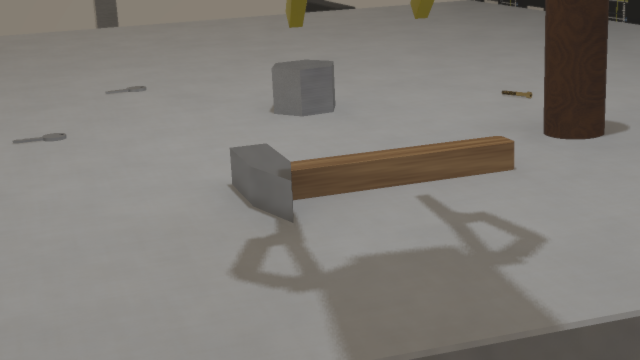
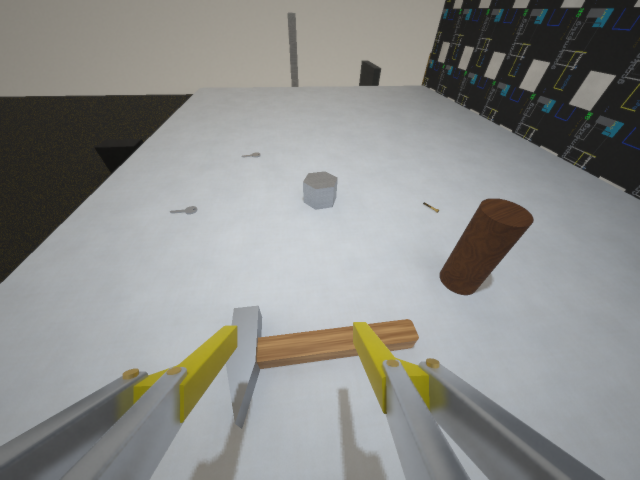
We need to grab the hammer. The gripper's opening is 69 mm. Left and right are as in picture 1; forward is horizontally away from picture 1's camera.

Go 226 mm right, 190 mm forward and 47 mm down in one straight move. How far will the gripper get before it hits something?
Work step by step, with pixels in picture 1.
Path of the gripper's tip: (357, 14) to (633, 37)
Height above the table: 117 mm to 70 mm
After 247 mm, a finger hits the wooden cylinder at (551, 31).
Answer: About 247 mm
